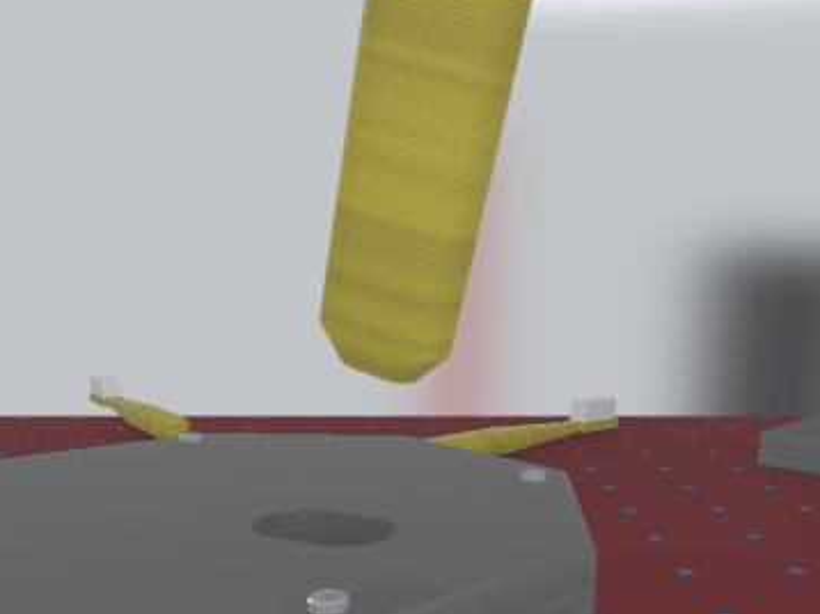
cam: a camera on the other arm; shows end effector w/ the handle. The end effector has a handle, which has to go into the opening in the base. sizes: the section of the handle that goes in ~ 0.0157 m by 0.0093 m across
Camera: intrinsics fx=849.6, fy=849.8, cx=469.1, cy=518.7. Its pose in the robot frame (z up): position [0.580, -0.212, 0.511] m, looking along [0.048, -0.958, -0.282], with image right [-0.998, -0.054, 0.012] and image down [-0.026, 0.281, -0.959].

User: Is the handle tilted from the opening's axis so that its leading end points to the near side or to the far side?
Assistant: Far side
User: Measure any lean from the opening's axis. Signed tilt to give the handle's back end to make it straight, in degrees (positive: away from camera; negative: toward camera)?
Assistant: +16°
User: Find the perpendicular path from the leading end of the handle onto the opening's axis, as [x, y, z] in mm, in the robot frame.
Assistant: [8.3, -5.3, 0.0]
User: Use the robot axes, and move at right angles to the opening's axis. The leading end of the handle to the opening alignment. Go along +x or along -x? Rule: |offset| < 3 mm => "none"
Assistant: +x
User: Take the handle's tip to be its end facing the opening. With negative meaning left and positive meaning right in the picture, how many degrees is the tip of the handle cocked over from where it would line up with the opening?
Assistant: -10°
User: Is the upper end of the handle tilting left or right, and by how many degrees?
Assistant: Right, 10 degrees
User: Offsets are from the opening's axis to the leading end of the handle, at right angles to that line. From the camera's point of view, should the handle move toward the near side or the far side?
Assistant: Toward the far side.
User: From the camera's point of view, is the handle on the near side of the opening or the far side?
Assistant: The near side.
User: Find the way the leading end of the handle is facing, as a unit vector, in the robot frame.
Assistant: [0.23, -0.23, -0.95]
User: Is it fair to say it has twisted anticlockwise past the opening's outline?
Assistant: Yes
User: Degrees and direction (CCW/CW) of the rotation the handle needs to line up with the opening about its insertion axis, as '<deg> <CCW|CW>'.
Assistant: 5 CW
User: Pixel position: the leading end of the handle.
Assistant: (379, 368)
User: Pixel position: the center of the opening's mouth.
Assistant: (324, 526)
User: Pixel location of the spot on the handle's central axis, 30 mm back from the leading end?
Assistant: (432, 81)
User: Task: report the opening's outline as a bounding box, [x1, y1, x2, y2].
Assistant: [251, 510, 397, 546]
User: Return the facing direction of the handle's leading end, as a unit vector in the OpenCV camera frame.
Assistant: [-0.22, 0.84, 0.50]
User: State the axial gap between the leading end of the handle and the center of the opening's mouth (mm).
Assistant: 20.9 mm
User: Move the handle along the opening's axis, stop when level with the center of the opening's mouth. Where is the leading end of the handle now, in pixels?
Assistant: (382, 541)
